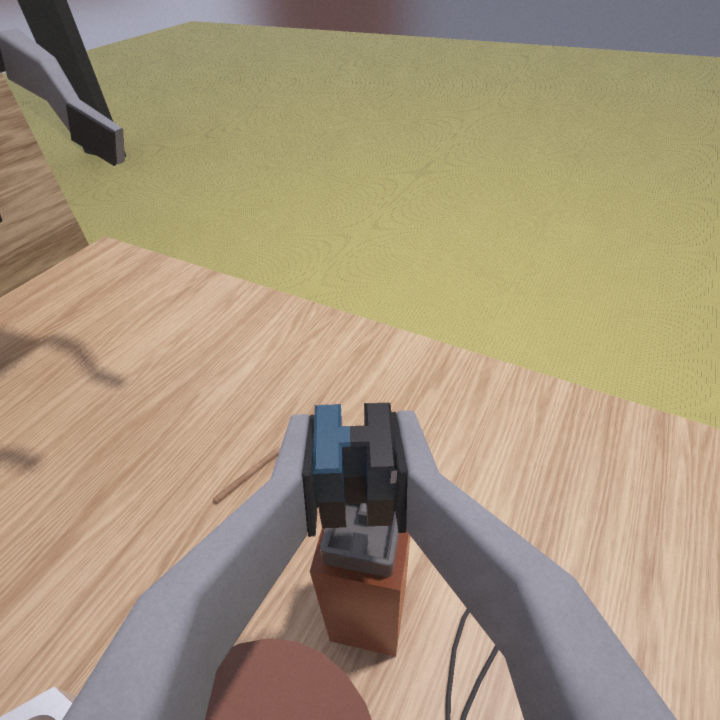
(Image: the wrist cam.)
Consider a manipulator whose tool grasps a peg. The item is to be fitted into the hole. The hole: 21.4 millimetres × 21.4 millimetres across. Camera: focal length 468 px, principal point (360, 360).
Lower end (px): (355, 495)
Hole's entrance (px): (362, 523)
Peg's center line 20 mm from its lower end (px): (354, 463)
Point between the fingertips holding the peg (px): (353, 441)
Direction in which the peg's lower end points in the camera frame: [0.01, 0.67, 0.75]
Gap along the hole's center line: 32.5 mm
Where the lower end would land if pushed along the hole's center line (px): (359, 541)
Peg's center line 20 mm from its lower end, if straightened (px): (352, 459)
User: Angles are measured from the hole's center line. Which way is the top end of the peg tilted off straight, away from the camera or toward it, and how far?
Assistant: Toward the camera, 3 degrees
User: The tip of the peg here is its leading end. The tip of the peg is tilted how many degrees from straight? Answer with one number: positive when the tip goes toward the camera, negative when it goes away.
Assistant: -3°
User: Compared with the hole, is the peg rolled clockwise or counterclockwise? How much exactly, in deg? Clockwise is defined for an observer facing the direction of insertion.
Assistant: 14 deg counterclockwise
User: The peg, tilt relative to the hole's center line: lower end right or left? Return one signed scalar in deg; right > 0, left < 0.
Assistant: -1
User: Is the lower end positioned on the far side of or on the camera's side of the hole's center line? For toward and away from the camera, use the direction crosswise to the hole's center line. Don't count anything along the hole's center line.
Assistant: Camera's side
